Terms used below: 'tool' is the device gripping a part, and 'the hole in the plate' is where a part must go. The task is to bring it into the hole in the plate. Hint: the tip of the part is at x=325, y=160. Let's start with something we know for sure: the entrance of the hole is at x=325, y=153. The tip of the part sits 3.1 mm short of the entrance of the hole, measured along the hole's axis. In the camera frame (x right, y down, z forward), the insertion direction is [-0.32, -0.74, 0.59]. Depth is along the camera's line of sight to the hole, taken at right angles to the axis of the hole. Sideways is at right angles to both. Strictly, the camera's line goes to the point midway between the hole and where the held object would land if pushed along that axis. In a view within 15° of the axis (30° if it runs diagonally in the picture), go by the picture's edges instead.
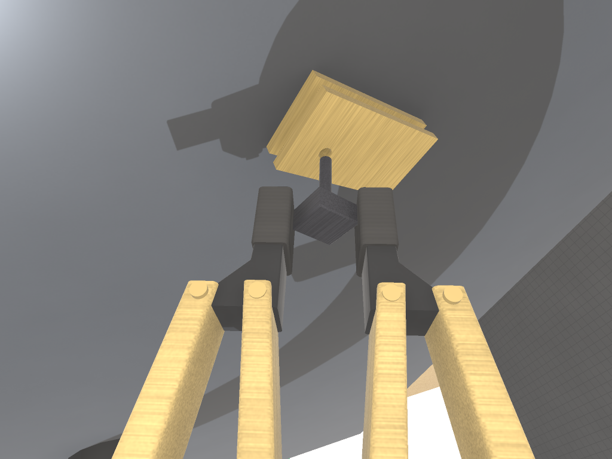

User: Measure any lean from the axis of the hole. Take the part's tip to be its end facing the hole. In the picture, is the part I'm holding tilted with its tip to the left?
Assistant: No
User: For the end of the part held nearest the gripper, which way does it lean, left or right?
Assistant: left
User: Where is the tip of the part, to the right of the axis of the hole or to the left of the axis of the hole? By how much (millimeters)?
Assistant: 1.0 mm left
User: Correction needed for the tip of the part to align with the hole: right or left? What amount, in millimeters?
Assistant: 1.0 mm right
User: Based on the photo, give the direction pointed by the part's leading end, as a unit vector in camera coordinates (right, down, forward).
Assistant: [0.04, -0.81, 0.59]
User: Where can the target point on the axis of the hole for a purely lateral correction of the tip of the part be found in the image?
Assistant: x=328, y=159
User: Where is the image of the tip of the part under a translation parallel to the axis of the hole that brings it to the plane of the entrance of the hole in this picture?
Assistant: x=322, y=155
